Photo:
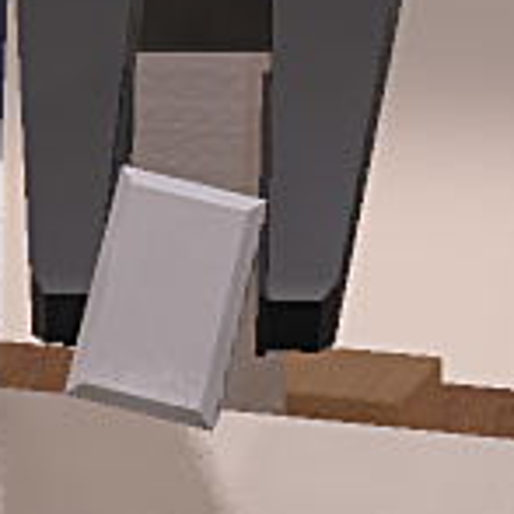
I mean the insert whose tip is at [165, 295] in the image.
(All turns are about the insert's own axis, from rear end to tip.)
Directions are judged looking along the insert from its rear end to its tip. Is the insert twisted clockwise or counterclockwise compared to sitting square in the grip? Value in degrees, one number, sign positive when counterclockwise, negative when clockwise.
12.1

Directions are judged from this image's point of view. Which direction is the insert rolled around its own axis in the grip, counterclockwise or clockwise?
Clockwise
